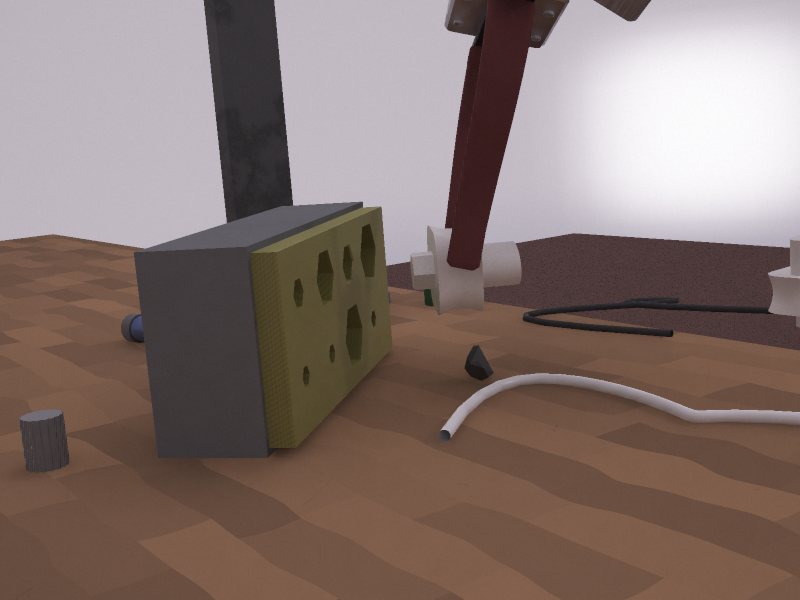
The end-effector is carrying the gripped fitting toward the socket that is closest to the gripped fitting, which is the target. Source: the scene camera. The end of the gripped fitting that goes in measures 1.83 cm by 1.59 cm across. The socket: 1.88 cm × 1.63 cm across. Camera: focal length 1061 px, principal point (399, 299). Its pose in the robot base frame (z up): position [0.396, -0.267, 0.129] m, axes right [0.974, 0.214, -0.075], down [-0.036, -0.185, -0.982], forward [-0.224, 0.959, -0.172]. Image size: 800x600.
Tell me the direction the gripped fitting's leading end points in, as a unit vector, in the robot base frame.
[-0.96, -0.29, 0.00]
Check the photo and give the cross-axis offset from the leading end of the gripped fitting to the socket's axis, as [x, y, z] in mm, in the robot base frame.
[0.0, 0.1, 4.9]
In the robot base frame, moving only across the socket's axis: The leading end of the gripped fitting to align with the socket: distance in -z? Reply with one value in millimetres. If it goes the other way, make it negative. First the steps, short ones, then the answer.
Move down in the image ≈ -4.8 mm, along [0.00, -0.15, -0.99]
Move away from the camera ≈ -0.7 mm, along [0.00, 0.99, -0.15]
z: -4.8 × -0.99 + -0.7 × -0.15 = 4.9 mm
Answer: -4.9
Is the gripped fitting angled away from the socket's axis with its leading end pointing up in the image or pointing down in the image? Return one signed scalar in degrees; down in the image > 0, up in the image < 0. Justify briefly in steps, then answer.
Leading end at (412, 271)
30 mm back along its center line: (475, 266)
If it were straight, that would be at (475, 268)
The difference has a component of 2.7 px up in the image
At about 2.15 px/mm, that's 2.7 / 2.15 = 1.3 mm
Its rear end leans asin(1.3 / 30) = 2° that way, so its leading end points down in the image
Answer: 2
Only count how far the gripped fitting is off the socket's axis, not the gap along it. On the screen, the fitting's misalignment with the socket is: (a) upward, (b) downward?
(b) downward
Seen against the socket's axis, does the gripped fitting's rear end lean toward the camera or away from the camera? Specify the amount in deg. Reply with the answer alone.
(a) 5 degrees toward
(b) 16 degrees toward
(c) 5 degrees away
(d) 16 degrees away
d
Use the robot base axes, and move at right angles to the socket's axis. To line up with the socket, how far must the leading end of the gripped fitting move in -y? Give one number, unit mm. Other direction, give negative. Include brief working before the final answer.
Move down in the image ≈ -4.8 mm, along [0.00, -0.15, -0.99]
Move away from the camera ≈ -0.7 mm, along [0.00, 0.99, -0.15]
y: -4.8 × -0.15 + -0.7 × 0.99 = 0.0 mm
Answer: 0.0
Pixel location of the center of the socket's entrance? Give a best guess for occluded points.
(348, 264)
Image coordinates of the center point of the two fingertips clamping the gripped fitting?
(456, 274)
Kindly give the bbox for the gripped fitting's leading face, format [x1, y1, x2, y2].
[410, 254, 414, 288]
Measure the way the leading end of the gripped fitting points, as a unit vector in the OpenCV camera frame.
[-0.99, 0.09, -0.06]
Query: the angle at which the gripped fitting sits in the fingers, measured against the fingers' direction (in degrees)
74 degrees
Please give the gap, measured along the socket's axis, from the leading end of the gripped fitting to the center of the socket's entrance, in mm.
30.5 mm
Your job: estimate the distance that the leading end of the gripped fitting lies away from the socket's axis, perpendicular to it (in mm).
4.9 mm
